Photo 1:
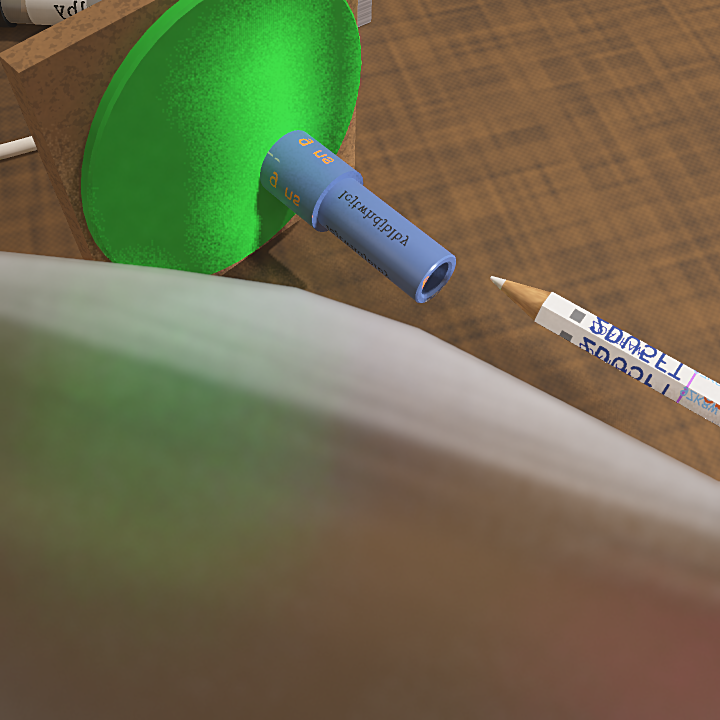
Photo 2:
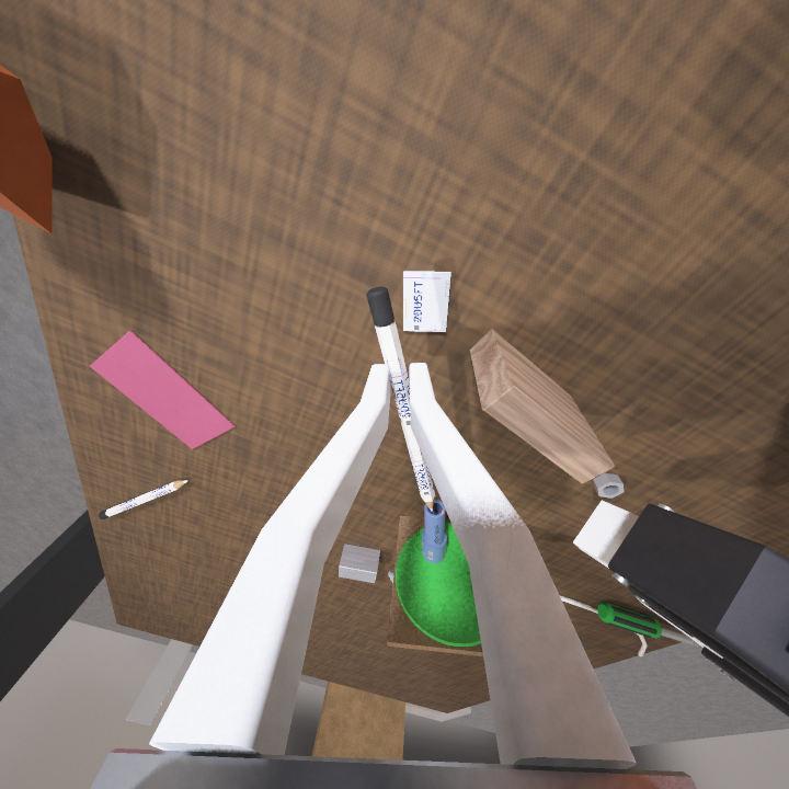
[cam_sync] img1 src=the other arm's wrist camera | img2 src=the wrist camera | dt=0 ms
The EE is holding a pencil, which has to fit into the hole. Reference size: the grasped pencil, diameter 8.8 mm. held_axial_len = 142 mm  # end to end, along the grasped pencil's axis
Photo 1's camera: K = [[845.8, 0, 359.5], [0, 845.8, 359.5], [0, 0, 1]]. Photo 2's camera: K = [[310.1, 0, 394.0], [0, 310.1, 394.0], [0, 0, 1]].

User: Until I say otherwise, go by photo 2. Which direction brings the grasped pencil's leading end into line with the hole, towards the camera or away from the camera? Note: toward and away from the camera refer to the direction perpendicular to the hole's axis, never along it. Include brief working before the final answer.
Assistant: Photo 2: leading end at [431, 510], hole at [435, 507]
Photo 1: leading end at [490, 277], hole at [436, 280]
Let g be the gap along the axis, d the offset away from photo 2's camera, and s the offset to the right in photo 2
s ≈ -2.1 mm
In photo 2 it looks -1.7 mm out along the axis: 0.58 g + 0.81 d + 0.01 s = -1.7
In photo 1 it looks 9.4 mm out along the axis: 0.94 g + 0.3 d - 0.19 s = 9.4
Solving: g = 13.3 mm, d = -11.6 mm
Final answer: away

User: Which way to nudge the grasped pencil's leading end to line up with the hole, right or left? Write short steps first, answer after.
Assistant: Leading end at [431, 510], hole at [435, 507]
Gap along the axis ≈ 13.3 mm
Pushed straight in, it lands at [431, 522]
Its miss has a component of 3.2 px left
Scale that way ≈ 1.49 px/mm
Offset = 3.2 / 1.49 = 2.1 mm
Final answer: right

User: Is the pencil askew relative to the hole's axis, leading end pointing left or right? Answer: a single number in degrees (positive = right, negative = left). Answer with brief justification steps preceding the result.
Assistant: Leading end at [431, 510]
50 mm back along its center line: [417, 455]
If it were straight, that would be at [432, 454]
The difference has a component of 14.7 px left
At about 1.83 px/mm, that's 14.7 / 1.83 = 8.0 mm
Its tail end leans asin(8.0 / 50) = 9° that way, so its leading end points right
Final answer: 9
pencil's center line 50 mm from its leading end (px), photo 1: [691, 389]
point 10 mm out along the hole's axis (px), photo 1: [467, 304]
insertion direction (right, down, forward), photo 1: [-0.70, -0.61, 0.36]
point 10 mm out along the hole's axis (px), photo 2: [435, 498]
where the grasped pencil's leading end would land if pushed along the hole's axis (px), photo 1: [448, 245]
